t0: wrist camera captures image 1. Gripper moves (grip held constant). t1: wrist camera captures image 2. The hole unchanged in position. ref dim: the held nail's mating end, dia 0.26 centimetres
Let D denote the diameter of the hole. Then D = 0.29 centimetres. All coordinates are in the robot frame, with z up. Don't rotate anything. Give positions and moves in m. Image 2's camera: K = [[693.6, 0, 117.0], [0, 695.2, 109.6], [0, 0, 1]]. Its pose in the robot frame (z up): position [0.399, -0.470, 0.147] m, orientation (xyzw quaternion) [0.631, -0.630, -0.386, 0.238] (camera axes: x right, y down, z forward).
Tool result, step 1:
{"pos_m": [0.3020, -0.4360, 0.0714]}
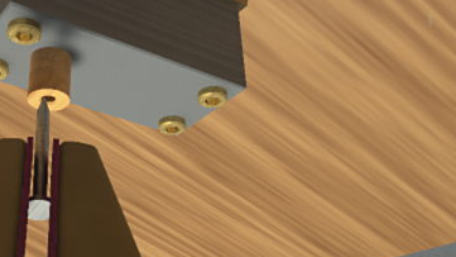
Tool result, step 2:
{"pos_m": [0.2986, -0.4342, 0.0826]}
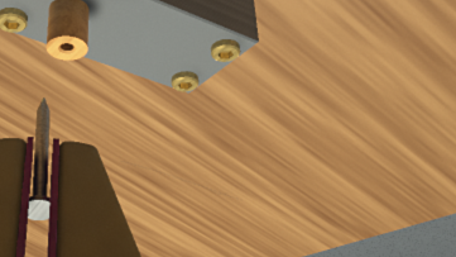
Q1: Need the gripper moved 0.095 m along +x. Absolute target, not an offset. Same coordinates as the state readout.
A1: [0.3936, -0.4342, 0.0826]
